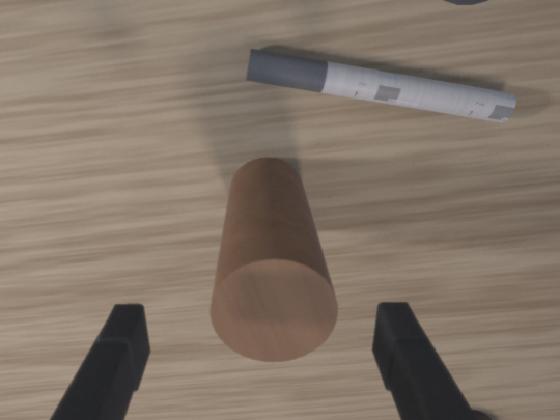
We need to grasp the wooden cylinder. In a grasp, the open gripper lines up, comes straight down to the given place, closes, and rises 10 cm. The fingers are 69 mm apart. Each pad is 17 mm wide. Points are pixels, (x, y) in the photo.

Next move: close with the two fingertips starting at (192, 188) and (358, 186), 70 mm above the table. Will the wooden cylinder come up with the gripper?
No.
